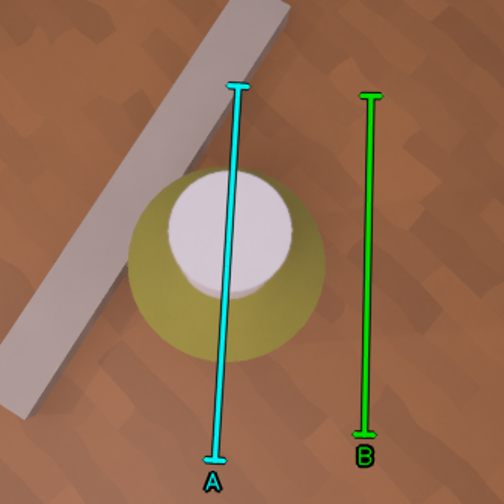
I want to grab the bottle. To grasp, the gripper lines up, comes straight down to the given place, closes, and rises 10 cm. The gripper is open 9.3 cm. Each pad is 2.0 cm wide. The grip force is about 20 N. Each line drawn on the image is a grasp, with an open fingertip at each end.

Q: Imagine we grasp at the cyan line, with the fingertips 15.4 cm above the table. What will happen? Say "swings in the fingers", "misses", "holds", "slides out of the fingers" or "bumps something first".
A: holds
